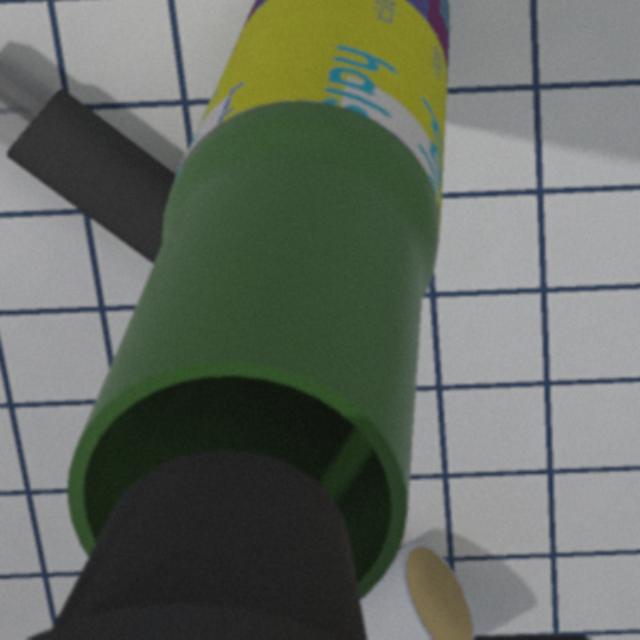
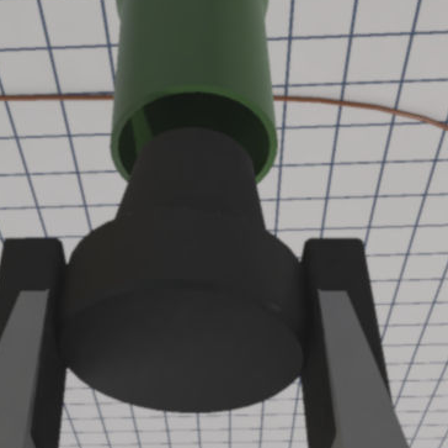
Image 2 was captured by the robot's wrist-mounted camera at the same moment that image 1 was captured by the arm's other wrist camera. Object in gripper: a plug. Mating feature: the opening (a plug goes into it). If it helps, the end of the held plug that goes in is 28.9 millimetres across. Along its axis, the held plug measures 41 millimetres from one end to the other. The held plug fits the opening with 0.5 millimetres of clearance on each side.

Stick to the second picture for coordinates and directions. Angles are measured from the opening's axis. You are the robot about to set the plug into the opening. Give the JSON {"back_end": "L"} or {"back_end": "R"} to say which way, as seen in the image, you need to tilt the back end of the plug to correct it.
{"back_end": "R"}
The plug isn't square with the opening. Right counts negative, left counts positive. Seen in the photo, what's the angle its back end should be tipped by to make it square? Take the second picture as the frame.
-4°
